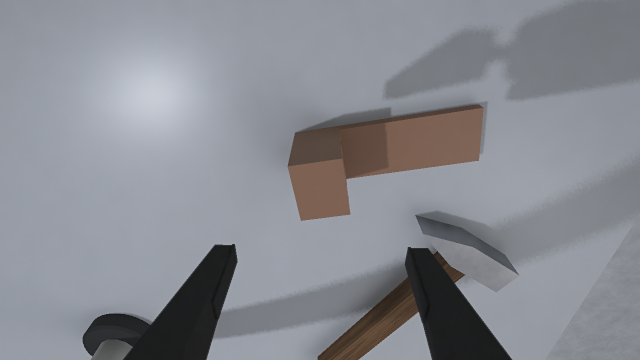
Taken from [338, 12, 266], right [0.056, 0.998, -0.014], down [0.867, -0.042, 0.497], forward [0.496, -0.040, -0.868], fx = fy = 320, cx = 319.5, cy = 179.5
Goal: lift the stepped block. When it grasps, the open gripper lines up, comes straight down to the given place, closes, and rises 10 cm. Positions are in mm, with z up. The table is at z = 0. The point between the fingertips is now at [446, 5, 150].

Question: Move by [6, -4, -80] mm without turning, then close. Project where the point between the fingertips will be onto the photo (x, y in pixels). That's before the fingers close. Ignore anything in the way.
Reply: [317, 181]

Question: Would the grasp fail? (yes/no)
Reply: yes

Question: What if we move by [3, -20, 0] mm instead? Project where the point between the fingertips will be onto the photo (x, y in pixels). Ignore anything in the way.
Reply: [281, 260]

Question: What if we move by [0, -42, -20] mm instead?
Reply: [244, 230]

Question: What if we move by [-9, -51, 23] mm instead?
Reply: [197, 280]

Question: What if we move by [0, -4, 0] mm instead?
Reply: [312, 254]

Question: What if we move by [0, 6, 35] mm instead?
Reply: [336, 316]

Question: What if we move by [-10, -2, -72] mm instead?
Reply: [318, 166]

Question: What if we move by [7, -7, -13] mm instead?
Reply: [309, 248]

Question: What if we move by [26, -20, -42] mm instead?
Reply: [293, 240]
